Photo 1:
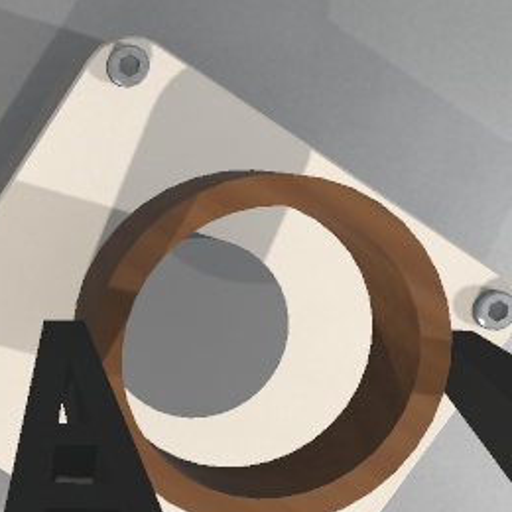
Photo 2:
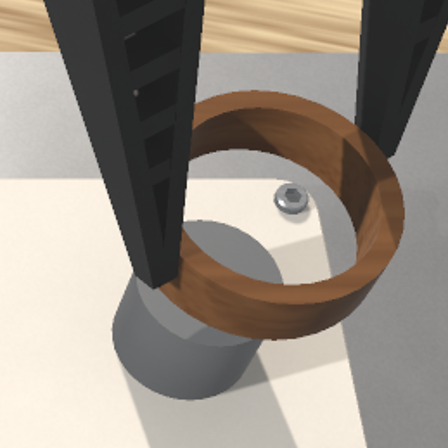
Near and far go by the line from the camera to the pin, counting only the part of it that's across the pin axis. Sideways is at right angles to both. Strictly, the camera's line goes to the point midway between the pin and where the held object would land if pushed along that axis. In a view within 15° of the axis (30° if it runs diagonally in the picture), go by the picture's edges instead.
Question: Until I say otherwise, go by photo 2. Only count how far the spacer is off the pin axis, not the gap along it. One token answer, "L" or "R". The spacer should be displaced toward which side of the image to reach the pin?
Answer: L
